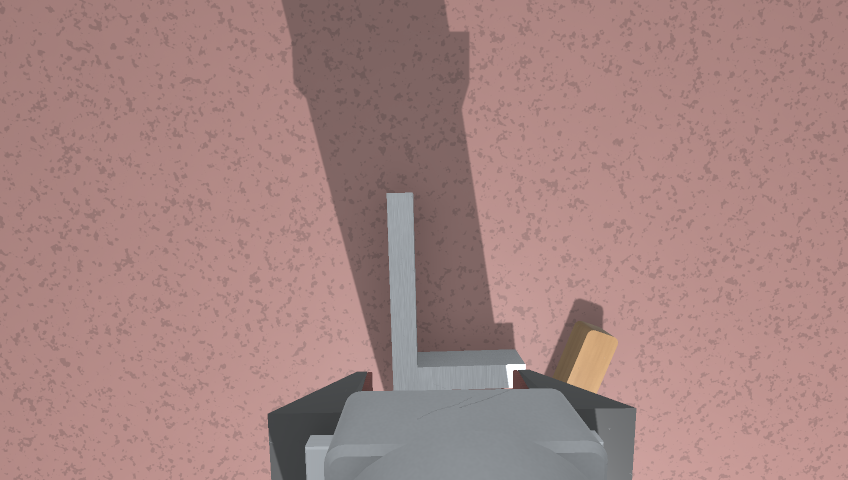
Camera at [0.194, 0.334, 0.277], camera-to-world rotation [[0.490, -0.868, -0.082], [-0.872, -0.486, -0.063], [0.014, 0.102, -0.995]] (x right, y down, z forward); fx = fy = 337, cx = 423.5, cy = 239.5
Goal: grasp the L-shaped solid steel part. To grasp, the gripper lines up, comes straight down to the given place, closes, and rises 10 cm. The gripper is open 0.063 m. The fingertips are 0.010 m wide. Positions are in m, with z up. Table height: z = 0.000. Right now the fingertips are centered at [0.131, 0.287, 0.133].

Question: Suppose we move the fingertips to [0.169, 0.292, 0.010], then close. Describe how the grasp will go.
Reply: A finger hits the L-shaped solid steel part on the way in.

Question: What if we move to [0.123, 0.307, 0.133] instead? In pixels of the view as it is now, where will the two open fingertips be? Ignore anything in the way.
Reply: [325, 374] and [465, 372]

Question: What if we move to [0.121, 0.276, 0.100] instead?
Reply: [389, 374] and [503, 372]

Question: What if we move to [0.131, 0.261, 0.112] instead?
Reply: [422, 384] and [544, 382]

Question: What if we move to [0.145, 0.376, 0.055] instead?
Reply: [279, 239] and [375, 238]

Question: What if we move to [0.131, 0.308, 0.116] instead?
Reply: [339, 344] and [466, 342]

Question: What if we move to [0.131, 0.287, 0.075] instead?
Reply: [385, 333] and [486, 332]

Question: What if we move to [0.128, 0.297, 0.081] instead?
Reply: [367, 333] and [472, 332]
